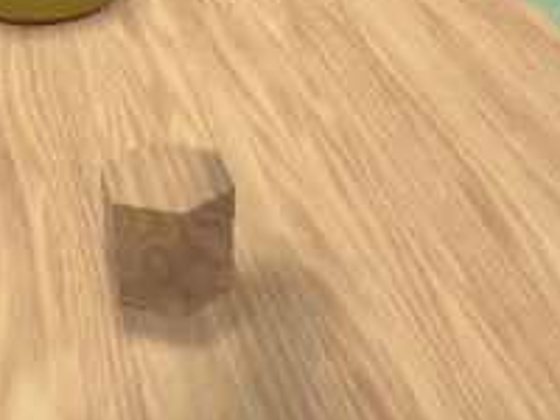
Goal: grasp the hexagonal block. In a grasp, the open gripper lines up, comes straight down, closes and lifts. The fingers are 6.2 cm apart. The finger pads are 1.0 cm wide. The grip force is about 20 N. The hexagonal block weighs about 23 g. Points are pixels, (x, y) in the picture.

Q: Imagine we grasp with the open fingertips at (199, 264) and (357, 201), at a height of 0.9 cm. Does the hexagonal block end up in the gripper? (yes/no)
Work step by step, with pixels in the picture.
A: Way in: a finger hits the hexagonal block at (189, 177).
Answer: no
